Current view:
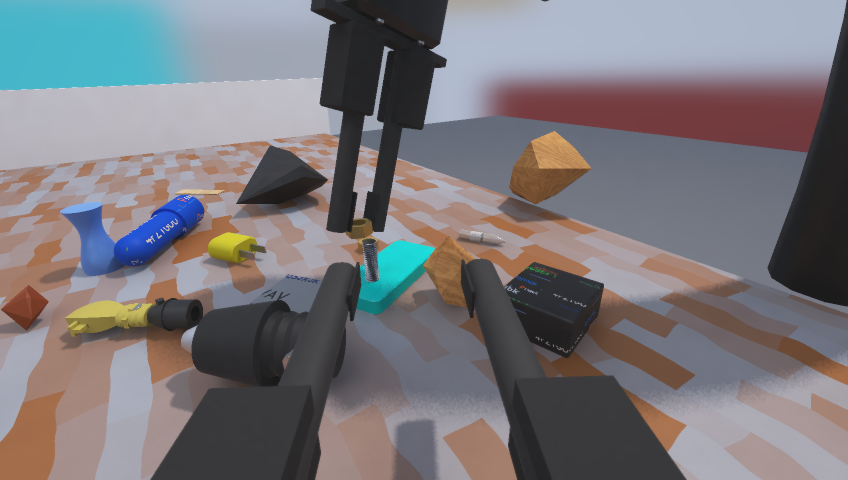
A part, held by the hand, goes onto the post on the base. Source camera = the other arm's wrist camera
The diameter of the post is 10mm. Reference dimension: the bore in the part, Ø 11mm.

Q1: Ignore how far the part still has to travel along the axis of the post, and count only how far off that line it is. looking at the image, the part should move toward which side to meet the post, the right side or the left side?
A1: the right side
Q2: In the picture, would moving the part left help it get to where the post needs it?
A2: No
